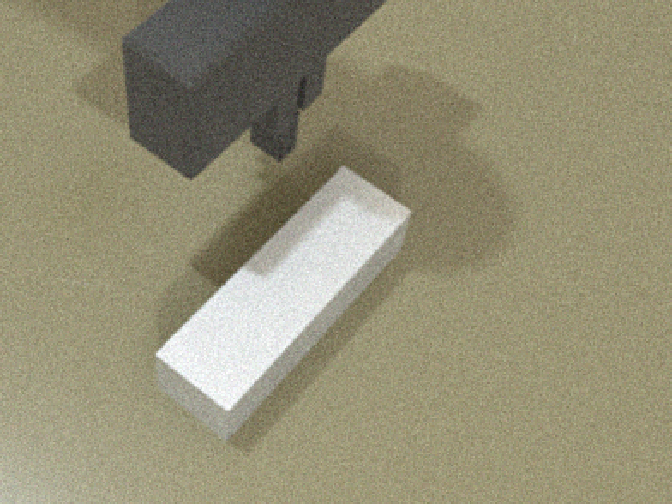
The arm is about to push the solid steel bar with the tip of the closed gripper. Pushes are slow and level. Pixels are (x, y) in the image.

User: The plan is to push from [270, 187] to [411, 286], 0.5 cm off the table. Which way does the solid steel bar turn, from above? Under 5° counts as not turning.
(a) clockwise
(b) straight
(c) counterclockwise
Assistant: a

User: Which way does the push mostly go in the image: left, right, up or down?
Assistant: right
